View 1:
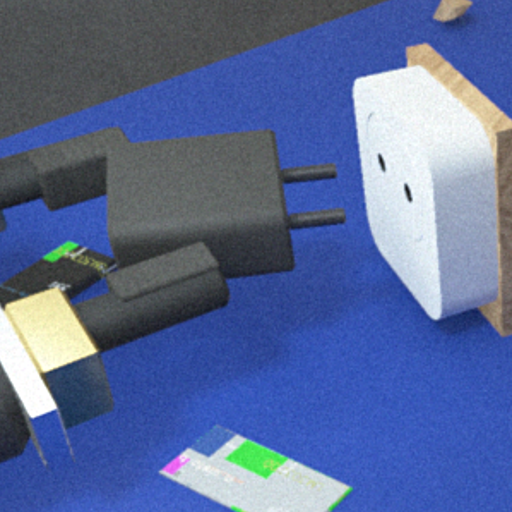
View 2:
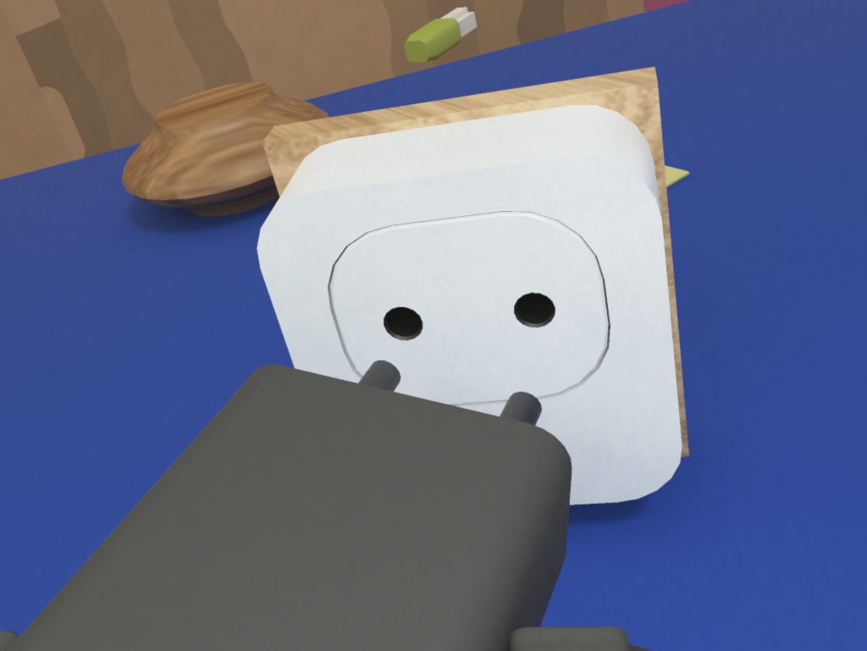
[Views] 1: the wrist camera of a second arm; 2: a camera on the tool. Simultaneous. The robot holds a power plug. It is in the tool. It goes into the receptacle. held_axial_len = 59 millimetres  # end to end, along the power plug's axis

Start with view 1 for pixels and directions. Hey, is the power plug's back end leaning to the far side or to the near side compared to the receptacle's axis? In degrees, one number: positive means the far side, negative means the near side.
12
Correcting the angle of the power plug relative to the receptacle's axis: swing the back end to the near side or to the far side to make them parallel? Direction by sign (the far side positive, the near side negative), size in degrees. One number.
-12
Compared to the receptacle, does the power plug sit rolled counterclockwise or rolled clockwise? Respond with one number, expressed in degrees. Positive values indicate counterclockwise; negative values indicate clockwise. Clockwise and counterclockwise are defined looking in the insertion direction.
-11
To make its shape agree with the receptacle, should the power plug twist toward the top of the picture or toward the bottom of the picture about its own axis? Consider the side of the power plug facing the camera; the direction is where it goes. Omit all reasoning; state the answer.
up
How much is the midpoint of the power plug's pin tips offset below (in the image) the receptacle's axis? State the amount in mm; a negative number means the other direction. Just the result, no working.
0.3
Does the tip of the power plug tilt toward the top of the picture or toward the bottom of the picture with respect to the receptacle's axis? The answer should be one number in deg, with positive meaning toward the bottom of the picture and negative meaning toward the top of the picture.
8
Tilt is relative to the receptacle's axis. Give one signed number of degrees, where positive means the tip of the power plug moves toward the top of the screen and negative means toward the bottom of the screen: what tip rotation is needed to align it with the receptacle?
8
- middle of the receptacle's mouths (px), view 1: (394, 177)
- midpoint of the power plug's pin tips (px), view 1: (340, 192)
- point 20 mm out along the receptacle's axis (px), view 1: (327, 195)
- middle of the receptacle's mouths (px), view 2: (467, 317)
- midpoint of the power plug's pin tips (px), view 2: (454, 387)
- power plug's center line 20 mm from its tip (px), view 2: (391, 493)
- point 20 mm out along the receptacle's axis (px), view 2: (450, 404)
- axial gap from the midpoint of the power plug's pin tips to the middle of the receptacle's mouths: 16.0 mm
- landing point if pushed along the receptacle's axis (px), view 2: (468, 318)
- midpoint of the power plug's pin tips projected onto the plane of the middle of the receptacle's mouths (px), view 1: (394, 178)
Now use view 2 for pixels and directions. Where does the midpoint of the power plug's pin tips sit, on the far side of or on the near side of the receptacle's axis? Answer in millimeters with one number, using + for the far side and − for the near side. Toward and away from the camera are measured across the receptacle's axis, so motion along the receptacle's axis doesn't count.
0.3
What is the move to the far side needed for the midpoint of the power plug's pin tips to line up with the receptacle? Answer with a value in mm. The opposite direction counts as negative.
-0.3
